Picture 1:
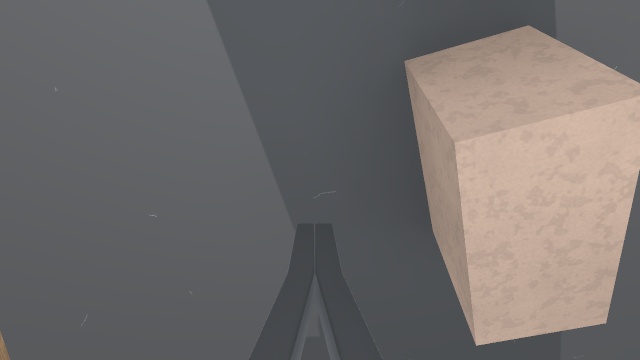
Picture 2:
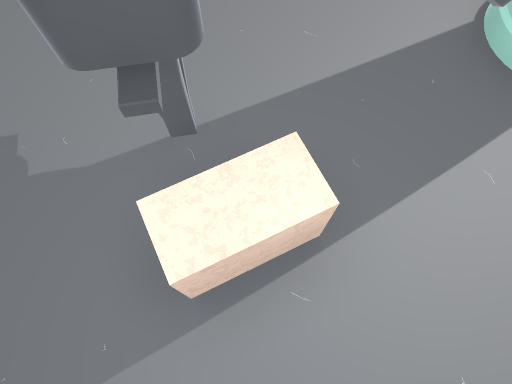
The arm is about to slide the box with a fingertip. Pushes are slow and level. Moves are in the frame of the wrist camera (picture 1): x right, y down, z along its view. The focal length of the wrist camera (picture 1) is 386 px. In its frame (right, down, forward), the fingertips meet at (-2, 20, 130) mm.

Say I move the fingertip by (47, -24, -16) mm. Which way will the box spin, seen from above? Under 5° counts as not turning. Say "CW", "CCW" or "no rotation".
CW

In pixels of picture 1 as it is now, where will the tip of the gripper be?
(473, 165)

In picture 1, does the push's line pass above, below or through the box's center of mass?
Above it
